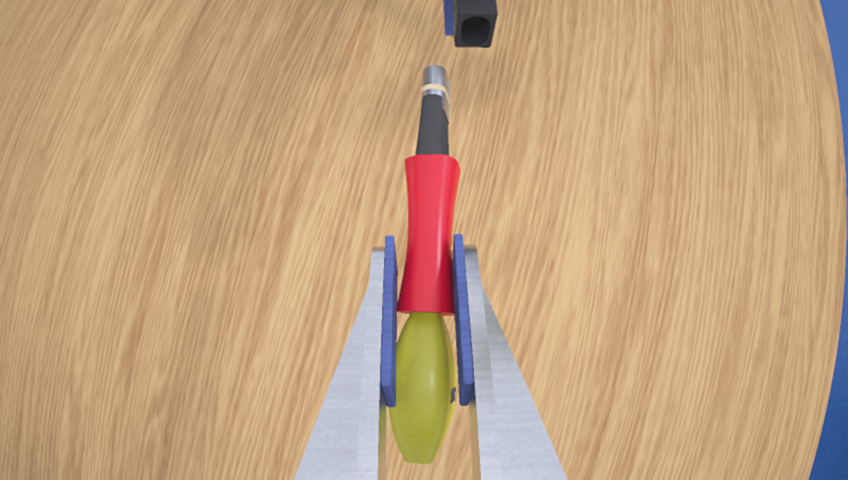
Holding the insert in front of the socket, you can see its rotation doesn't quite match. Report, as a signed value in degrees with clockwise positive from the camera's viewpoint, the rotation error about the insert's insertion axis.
-11.1 degrees

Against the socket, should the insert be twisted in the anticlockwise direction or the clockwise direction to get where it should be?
clockwise

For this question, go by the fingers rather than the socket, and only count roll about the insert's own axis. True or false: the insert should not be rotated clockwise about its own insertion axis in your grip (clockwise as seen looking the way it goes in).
False

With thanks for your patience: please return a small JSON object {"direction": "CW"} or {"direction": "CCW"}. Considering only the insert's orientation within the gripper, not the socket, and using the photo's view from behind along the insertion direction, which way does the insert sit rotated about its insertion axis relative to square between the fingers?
{"direction": "CCW"}

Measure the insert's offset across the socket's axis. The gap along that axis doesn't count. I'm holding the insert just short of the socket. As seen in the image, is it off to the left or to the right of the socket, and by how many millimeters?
To the left, 9.8 mm

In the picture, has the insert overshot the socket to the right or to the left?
It has overshot to the left.

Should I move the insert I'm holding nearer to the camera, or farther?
I should move it nearer.

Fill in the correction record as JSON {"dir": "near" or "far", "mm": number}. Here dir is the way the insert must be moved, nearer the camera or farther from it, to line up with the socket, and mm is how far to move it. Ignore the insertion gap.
{"dir": "near", "mm": 2.0}

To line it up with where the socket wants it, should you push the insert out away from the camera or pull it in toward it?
Pull in

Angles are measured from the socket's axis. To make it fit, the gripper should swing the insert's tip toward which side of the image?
Left

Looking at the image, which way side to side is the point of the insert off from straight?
Right

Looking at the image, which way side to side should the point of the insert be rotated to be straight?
Left
